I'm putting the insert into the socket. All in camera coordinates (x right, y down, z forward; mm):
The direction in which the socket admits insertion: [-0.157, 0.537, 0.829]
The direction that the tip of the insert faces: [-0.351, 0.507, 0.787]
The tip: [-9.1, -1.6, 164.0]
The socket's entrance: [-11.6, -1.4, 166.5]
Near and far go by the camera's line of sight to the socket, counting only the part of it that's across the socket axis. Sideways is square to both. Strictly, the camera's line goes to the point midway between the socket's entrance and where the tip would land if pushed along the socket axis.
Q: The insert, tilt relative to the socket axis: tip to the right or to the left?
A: Left

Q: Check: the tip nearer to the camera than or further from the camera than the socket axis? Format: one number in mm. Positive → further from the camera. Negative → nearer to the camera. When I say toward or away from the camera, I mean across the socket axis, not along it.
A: -0.9

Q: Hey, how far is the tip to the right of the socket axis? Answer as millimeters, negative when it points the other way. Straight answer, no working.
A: 2.2
